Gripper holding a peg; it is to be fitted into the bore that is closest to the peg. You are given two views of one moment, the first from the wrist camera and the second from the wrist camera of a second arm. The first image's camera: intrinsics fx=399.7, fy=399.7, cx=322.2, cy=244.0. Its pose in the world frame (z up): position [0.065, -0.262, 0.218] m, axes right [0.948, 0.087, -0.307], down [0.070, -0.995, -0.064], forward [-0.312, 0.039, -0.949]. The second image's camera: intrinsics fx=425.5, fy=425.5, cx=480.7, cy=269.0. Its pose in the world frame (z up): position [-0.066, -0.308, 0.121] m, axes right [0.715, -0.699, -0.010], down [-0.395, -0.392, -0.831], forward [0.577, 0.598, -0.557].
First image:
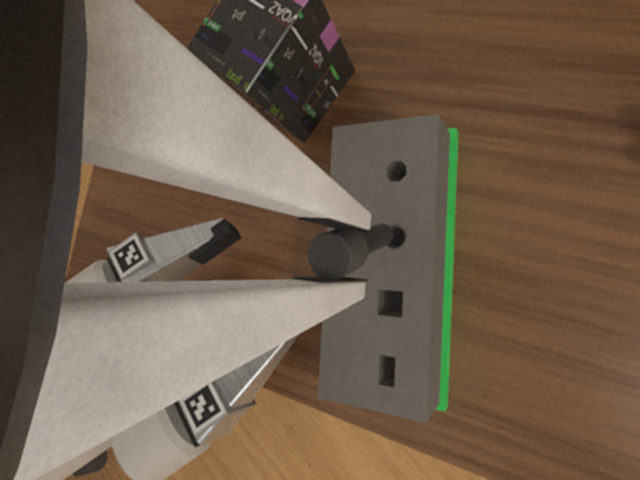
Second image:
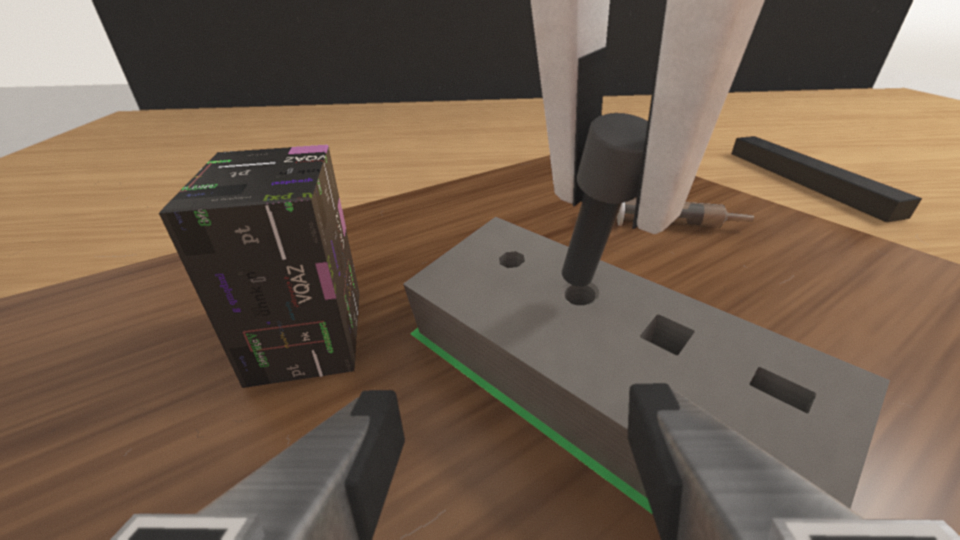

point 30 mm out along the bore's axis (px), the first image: (369, 230)
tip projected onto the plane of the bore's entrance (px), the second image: (576, 295)

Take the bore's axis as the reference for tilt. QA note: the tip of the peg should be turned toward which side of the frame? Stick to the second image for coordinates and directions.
Right

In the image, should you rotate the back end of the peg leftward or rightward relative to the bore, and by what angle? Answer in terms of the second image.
Leftward, 11°

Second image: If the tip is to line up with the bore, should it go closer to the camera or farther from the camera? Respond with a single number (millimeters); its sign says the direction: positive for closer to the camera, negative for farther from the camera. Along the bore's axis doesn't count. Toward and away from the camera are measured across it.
-1.7

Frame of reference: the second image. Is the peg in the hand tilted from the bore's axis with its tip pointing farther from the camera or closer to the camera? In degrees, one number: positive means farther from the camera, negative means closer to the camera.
7

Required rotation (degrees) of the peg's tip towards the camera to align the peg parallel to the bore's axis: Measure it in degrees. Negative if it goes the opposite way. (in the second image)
7
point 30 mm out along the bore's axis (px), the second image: (582, 219)
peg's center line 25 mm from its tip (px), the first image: (360, 243)
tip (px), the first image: (381, 234)
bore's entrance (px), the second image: (579, 292)

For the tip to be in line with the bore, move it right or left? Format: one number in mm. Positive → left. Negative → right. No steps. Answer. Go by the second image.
-1.1

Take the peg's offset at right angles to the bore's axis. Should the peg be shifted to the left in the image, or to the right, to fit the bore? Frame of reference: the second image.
It should be shifted to the right.
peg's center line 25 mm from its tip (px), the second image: (596, 217)
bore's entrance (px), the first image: (393, 236)
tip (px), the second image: (577, 274)
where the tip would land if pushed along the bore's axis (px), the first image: (388, 236)
